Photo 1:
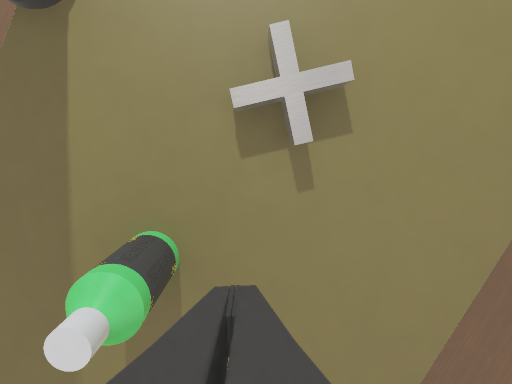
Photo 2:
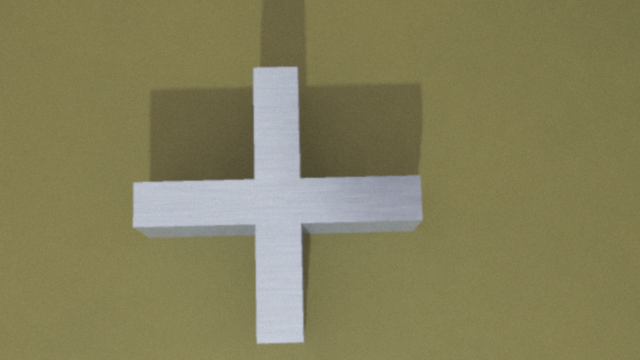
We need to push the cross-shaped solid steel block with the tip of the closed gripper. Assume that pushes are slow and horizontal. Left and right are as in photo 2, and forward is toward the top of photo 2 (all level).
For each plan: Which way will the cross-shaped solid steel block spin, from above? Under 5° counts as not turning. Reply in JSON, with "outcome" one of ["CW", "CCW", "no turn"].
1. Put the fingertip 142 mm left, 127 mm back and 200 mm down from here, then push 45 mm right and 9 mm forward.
{"outcome": "no turn"}
